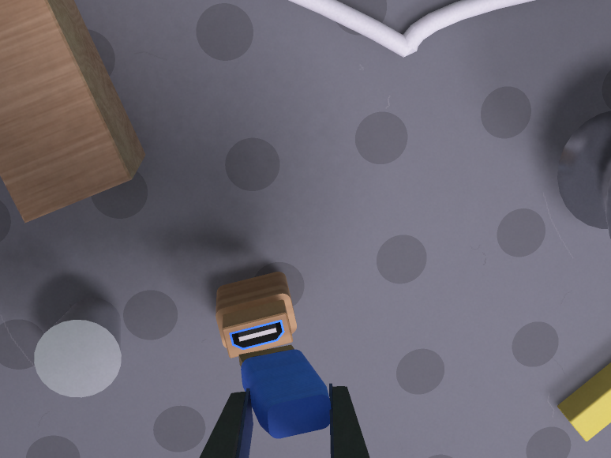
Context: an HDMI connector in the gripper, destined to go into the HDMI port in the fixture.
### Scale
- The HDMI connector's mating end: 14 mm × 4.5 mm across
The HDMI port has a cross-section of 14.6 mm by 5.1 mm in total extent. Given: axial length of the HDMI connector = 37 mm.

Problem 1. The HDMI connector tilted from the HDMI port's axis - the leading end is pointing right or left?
Left
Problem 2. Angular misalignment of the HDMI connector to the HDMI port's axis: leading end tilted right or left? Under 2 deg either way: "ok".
Left
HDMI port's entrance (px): (257, 335)
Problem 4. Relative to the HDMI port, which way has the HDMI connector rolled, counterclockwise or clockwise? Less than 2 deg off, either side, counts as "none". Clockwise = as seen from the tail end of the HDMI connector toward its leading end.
Clockwise
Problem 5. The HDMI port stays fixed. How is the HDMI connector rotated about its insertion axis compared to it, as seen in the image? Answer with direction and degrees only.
clockwise 8 degrees
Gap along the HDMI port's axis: 24.7 mm
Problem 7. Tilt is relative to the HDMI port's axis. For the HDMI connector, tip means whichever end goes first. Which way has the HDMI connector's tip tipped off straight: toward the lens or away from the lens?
Away from the lens, by 6°.
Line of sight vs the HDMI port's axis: 25 deg
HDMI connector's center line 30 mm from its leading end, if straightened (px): (272, 421)
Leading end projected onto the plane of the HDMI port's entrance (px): (261, 318)
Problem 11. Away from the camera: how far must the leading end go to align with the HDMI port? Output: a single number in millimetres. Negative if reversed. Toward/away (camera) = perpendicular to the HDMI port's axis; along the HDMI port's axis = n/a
+5.5
